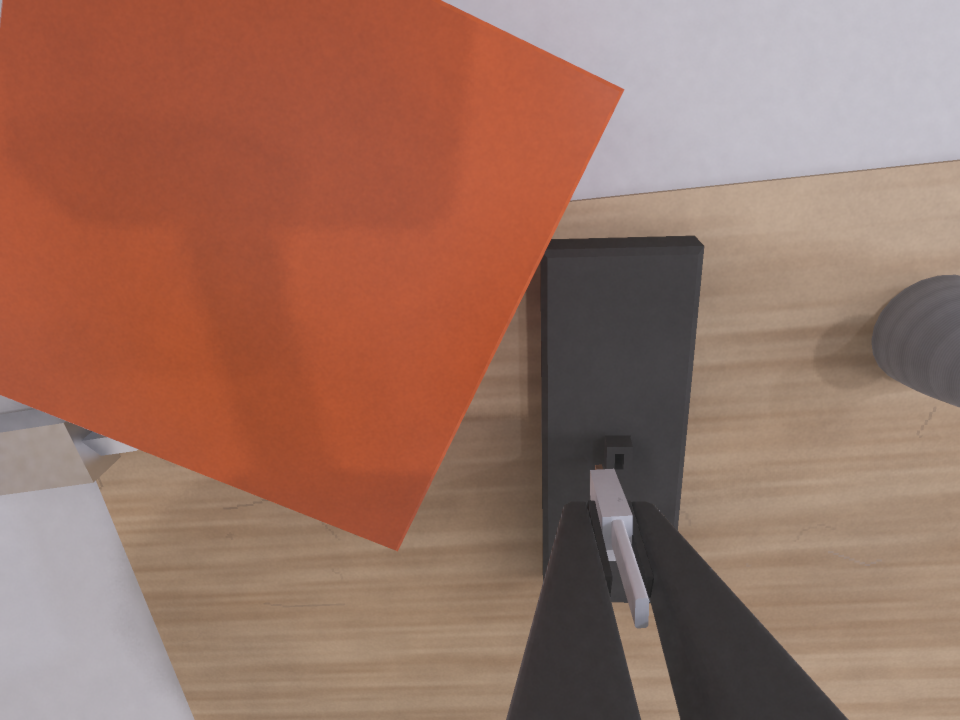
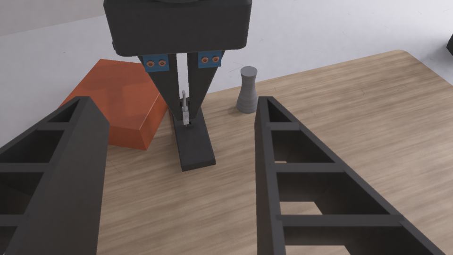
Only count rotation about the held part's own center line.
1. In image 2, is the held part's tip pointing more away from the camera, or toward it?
Away

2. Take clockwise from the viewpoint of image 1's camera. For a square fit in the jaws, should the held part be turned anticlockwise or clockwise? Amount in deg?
4.0° clockwise

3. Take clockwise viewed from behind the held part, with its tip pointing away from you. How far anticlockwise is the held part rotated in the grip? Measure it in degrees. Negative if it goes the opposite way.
+4.0

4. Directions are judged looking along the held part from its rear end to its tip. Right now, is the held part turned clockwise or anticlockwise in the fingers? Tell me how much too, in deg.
4.0° anticlockwise

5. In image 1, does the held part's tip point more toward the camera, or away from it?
Away

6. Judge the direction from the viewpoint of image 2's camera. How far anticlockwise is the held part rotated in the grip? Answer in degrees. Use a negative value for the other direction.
+4.0
